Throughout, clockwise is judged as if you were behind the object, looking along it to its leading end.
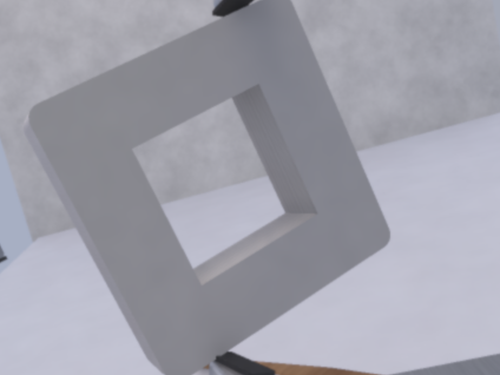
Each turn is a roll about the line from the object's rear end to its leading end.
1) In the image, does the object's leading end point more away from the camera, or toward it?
Away
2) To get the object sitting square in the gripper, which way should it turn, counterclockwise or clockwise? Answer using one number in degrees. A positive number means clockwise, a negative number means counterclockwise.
30
